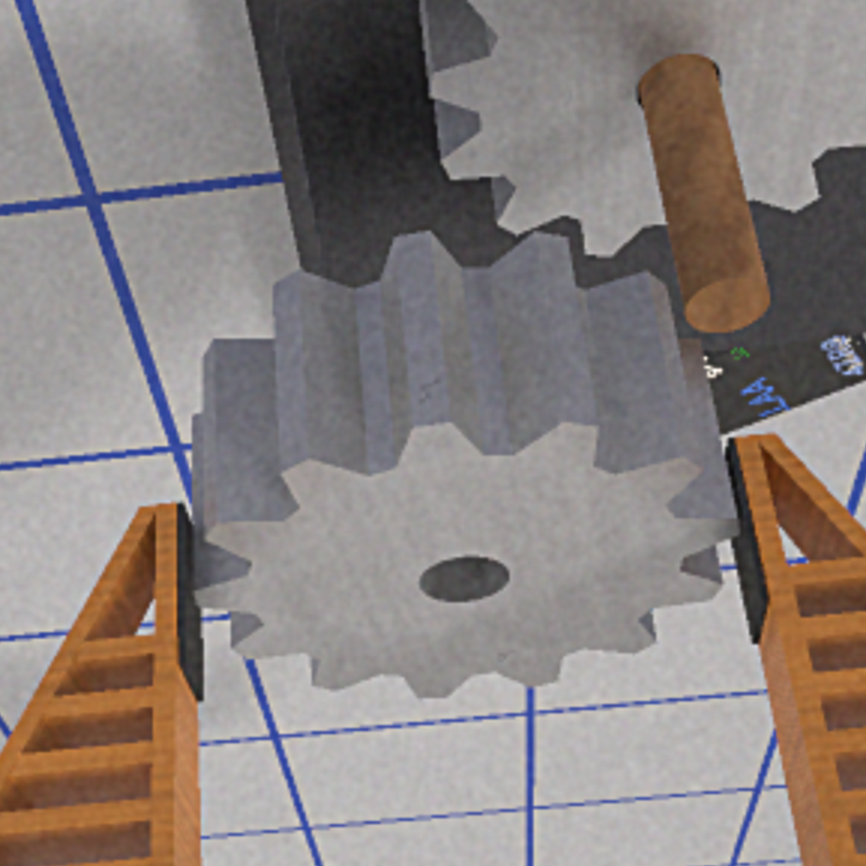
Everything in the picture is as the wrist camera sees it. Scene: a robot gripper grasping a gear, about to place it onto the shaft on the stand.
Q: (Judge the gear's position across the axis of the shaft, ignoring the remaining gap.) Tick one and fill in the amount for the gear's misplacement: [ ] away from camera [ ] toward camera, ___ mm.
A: Away from camera, 6.4 mm

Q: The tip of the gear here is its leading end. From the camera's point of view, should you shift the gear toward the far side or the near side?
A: The near side

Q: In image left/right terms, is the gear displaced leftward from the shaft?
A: Yes

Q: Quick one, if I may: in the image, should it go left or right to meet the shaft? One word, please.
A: right

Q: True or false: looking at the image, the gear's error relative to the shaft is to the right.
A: False
